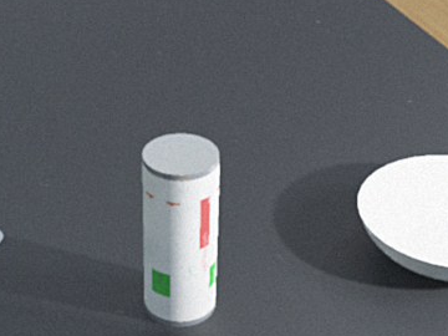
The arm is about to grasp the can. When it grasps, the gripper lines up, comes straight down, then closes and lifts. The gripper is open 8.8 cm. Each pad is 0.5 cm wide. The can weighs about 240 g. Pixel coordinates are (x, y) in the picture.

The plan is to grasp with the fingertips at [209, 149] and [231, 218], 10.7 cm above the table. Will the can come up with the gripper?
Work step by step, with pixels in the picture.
Way in: clear.
The fingers overlap it by 2.7 cm from their tips.
They meet a corner or a slope.
That's too steep for friction to hold.
Answer: No.
